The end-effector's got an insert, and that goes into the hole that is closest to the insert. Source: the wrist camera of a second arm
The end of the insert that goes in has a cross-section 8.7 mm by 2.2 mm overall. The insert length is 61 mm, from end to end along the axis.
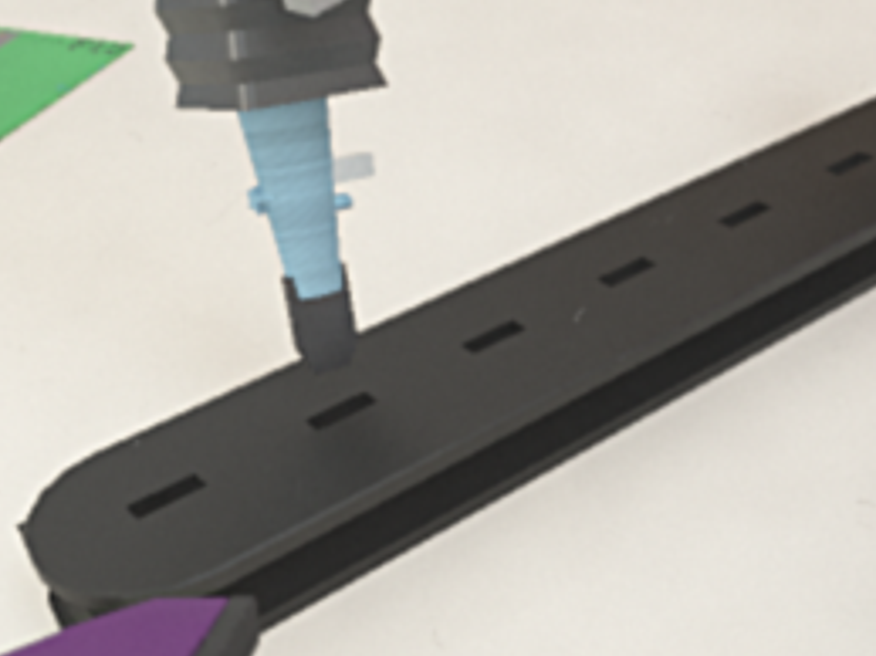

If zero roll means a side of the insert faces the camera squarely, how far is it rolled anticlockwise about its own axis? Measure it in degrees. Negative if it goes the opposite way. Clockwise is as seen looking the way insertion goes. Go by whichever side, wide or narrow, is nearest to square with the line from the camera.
26
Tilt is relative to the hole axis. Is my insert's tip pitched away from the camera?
No.
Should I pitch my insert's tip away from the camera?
Yes.
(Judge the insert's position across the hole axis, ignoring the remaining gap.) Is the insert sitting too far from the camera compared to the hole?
Yes
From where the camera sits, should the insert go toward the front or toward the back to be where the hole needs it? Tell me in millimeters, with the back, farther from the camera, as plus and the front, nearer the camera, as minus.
-4 mm
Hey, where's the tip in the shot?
(331, 369)
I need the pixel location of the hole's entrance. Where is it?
(341, 410)
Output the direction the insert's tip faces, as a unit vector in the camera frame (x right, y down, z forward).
[0.10, 0.90, 0.41]
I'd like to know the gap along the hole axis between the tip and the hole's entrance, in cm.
0.4 cm
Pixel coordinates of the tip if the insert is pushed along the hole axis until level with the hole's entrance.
(336, 394)
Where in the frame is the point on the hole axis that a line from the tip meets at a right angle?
(337, 385)
